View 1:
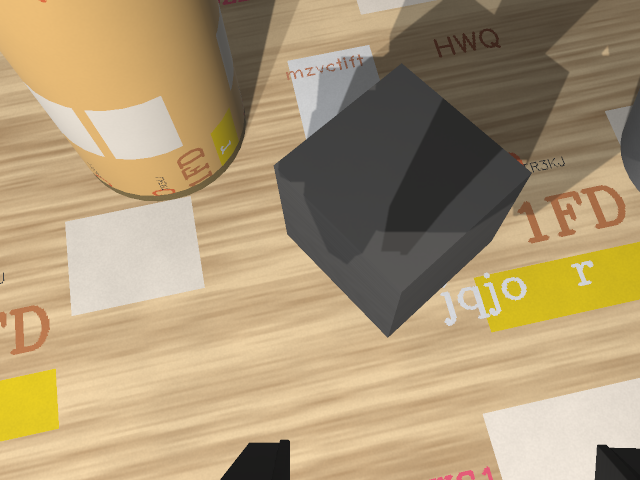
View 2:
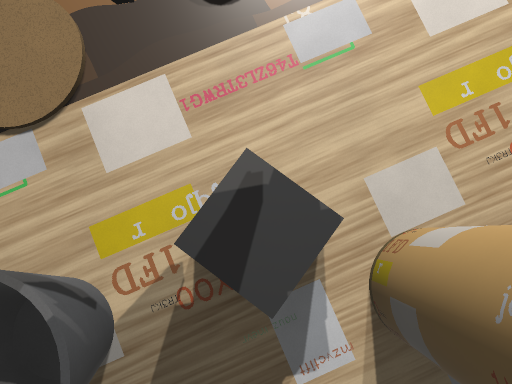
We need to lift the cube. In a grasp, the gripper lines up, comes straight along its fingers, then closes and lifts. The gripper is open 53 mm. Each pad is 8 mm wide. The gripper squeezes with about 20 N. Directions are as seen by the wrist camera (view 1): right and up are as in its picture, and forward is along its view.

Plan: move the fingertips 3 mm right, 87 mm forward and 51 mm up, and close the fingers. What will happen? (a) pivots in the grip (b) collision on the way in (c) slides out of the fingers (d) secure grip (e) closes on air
b
